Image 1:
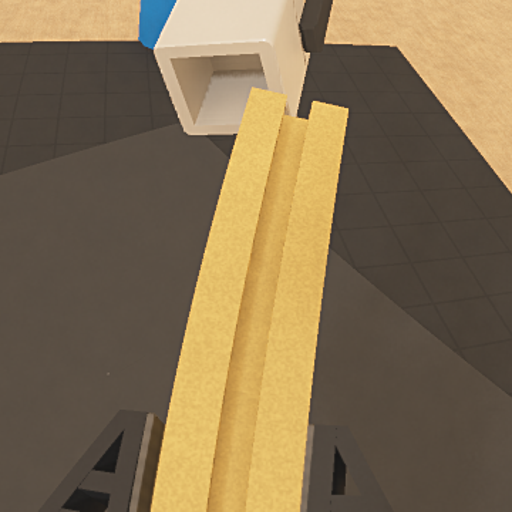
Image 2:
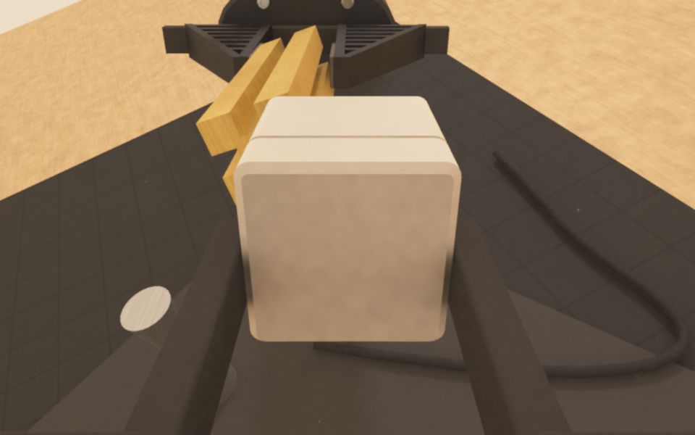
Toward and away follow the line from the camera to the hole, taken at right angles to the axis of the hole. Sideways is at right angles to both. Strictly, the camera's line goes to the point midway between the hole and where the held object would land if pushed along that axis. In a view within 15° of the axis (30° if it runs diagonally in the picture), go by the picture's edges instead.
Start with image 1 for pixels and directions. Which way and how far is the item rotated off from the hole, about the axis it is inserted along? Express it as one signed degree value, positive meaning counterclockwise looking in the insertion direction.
-19°

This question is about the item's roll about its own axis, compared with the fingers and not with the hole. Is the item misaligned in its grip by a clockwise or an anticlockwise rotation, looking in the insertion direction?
Clockwise

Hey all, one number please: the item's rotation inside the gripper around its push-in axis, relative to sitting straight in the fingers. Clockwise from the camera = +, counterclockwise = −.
19°

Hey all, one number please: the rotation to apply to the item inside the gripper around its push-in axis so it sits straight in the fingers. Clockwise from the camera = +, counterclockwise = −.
-19°

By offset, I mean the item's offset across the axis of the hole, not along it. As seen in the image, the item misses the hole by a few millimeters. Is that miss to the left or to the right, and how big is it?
To the right, 17 mm

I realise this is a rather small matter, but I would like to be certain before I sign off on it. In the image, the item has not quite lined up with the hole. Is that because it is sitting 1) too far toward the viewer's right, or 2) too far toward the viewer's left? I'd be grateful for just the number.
1

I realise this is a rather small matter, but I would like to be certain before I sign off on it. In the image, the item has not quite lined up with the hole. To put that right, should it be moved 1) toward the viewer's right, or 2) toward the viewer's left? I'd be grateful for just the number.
2
